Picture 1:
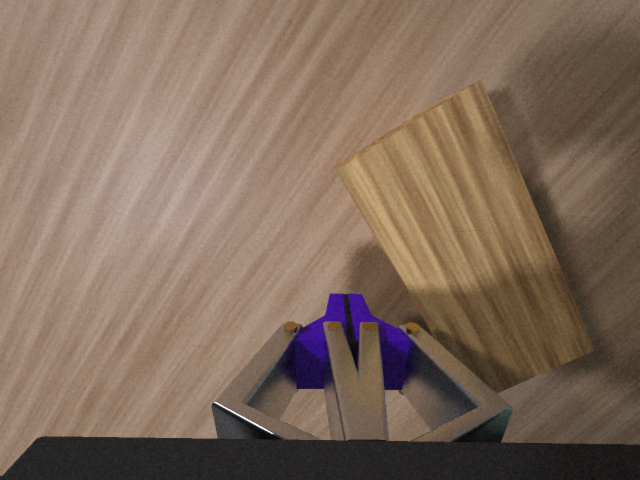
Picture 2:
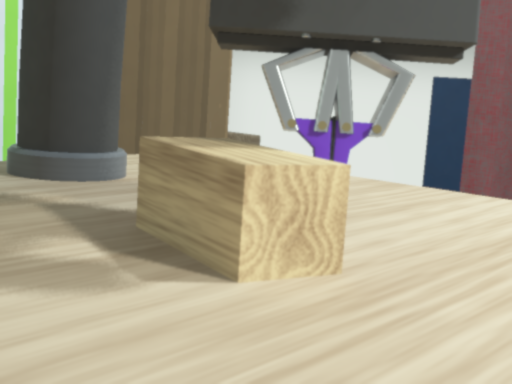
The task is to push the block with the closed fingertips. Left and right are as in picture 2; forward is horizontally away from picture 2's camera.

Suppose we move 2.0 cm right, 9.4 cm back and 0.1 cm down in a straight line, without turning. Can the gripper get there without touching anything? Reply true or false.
false
